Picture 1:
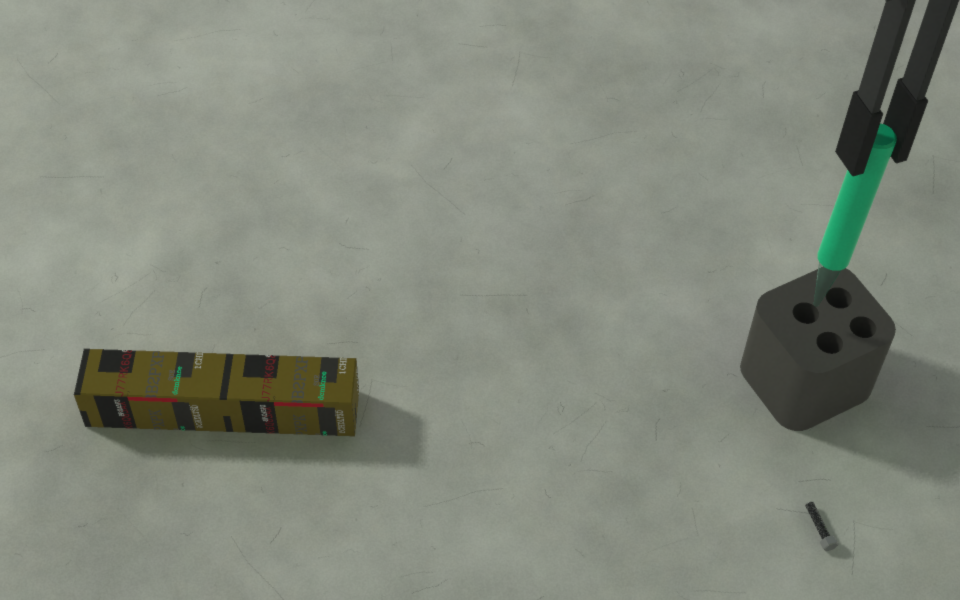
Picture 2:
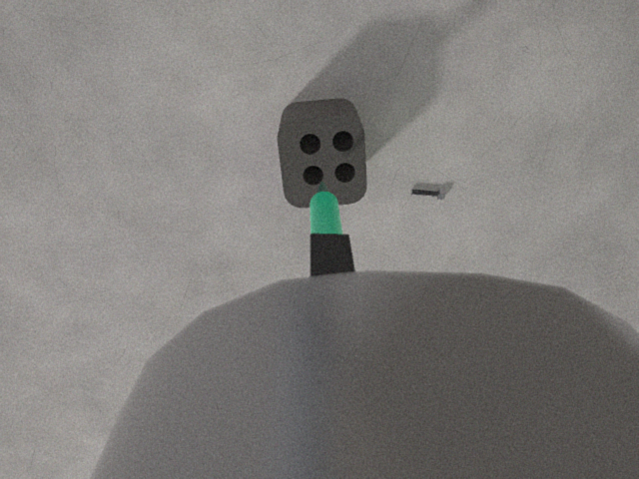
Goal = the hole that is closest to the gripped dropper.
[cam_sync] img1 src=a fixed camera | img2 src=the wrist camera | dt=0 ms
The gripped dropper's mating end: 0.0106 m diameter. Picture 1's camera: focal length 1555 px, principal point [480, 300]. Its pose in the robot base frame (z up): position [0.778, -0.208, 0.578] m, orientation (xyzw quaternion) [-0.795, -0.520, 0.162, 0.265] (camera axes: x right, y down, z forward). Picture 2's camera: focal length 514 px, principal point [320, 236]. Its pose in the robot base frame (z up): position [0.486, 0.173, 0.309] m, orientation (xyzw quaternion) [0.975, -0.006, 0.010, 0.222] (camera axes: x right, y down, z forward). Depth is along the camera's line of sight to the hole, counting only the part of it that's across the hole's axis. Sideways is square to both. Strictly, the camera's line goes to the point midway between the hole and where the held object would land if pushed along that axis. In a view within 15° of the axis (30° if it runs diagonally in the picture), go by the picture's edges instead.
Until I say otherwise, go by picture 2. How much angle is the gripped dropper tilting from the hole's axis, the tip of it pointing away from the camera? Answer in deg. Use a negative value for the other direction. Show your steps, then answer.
Tip at [322, 183]
50 mm back along its center line: [325, 219]
If it were straight, that would be at [325, 223]
The difference has a component of 3.5 px nearer to the camera
At about 2.14 px/mm, that's 3.5 / 2.14 = 1.6 mm
Its back end leans asin(1.6 / 50) = 2° that way, so its tip points further from the camera
=> 2
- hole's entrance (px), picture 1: [805, 313]
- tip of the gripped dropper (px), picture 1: [816, 304]
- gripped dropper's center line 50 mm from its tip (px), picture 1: [844, 228]
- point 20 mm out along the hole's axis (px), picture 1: [814, 284]
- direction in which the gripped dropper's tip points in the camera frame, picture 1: [-0.05, 0.60, 0.80]
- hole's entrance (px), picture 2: [313, 175]
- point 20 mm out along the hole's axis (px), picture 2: [313, 188]
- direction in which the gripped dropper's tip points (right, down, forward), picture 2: [-0.02, -0.40, 0.92]
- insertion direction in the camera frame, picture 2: [-0.02, -0.43, 0.90]
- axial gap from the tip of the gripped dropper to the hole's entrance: 12.0 mm
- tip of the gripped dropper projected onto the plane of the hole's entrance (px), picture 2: [321, 176]
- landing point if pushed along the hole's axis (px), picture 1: [810, 321]
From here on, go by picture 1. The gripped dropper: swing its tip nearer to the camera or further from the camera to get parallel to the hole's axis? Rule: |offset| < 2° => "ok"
ok
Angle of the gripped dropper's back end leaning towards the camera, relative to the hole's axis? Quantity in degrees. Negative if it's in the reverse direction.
-1
